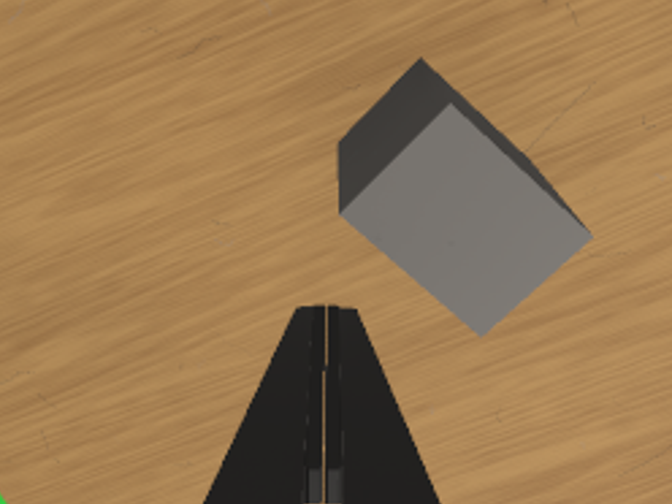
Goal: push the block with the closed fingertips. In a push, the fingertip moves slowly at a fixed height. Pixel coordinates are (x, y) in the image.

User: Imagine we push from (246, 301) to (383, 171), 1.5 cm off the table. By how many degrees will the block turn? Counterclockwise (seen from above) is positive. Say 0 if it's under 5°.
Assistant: -20
